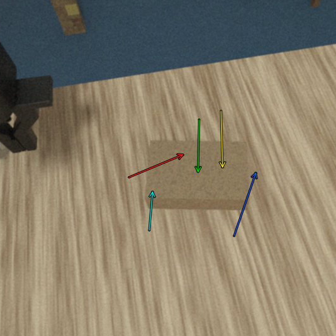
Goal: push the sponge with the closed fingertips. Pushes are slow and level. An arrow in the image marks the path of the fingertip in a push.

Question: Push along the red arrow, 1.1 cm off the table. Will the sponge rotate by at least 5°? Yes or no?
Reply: Yes
